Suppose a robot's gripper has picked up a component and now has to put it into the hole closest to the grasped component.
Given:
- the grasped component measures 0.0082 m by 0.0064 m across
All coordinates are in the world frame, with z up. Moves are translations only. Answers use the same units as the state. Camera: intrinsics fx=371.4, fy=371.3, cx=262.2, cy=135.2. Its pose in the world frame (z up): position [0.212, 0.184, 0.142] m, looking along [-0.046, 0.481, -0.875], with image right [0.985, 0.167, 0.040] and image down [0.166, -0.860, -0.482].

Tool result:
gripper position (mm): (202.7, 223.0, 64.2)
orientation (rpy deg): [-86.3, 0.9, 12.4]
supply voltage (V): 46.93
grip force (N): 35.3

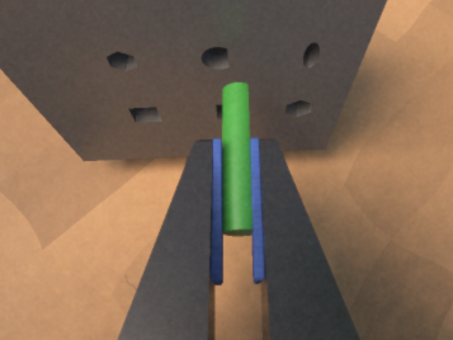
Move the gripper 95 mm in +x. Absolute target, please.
(297.7, 223.0, 64.2)
